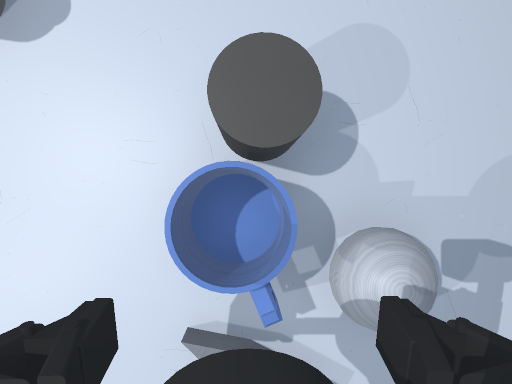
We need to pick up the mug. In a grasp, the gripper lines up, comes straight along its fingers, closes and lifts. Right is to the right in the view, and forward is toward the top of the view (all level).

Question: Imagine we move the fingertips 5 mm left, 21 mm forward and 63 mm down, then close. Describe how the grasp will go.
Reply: It's held firmly, and lifts cleanly.

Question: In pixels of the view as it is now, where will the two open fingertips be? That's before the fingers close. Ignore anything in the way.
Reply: (147, 249) and (330, 248)

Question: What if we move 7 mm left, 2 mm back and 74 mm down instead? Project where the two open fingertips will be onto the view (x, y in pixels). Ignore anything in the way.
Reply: (149, 283) and (323, 282)

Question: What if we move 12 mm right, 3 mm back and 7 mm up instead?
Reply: (141, 338) and (414, 336)

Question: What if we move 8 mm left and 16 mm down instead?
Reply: (111, 311) and (347, 309)

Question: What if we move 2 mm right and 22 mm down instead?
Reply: (138, 306) and (365, 305)
